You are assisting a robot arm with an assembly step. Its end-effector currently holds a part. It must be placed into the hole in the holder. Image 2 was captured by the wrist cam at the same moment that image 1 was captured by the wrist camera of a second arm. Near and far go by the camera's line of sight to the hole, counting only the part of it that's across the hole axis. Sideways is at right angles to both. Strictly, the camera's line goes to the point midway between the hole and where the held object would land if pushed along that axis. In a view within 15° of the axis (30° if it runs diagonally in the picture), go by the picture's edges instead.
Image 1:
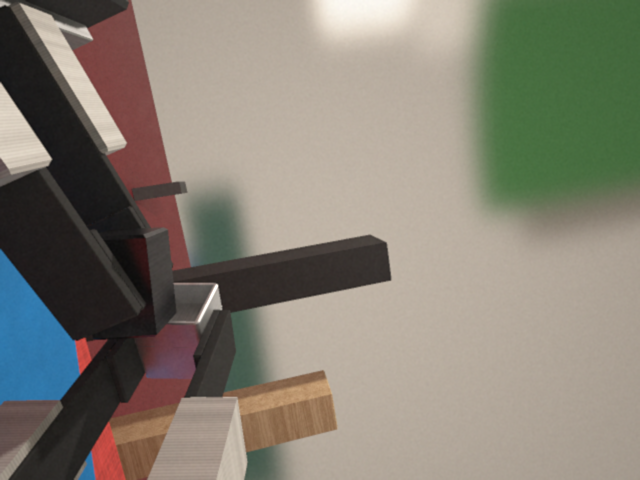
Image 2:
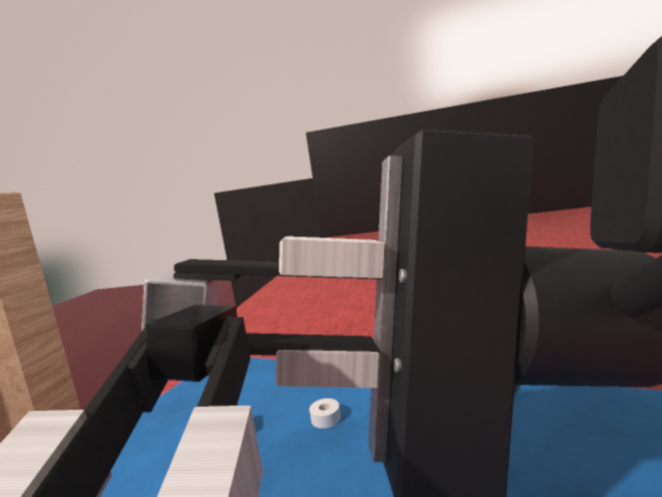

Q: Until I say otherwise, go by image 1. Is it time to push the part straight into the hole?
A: No. Swing the part's back end 8 degrees left and 16 degrees closer to the camera, pivoting on its tip. Turn it 7 degrees clockwise, as seen from its back end. Move the part 12 mm right and 12 mm farther from the camera. Then slide it straight in.
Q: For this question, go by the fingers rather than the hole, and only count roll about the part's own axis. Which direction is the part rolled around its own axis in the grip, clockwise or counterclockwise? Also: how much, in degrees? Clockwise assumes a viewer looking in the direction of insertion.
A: 1 degree clockwise
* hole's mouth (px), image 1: [175, 301]
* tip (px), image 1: [138, 327]
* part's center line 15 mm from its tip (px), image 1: [132, 278]
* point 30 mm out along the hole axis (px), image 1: [155, 220]
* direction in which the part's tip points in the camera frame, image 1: [0.04, 0.99, 0.16]
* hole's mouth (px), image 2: [174, 311]
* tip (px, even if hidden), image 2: [217, 327]
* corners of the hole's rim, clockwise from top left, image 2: [147, 283], [203, 286], [200, 339], [144, 337]
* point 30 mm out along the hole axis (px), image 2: [144, 336]
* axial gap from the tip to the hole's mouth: 3 mm
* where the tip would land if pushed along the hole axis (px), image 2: [218, 325]
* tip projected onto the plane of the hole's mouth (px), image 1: [140, 334]
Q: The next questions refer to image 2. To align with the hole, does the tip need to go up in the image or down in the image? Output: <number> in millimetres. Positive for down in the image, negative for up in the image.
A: -6
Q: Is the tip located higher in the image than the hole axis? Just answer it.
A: no
